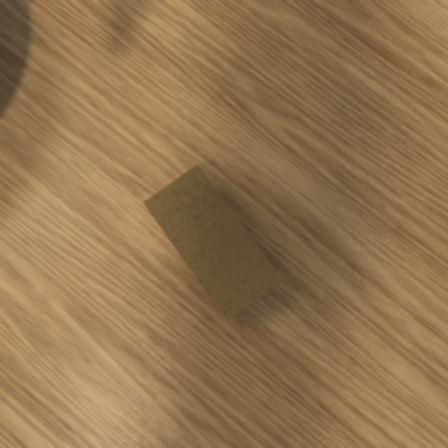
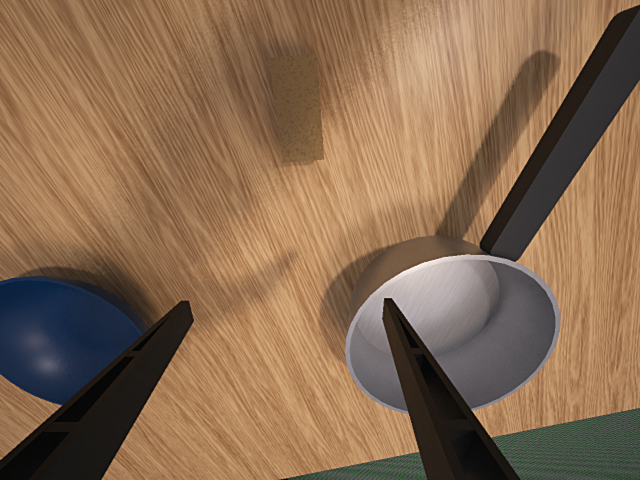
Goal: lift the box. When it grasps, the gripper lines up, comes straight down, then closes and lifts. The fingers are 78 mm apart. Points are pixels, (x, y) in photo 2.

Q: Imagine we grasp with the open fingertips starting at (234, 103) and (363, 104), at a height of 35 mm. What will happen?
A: The fingers miss it, and close on air.
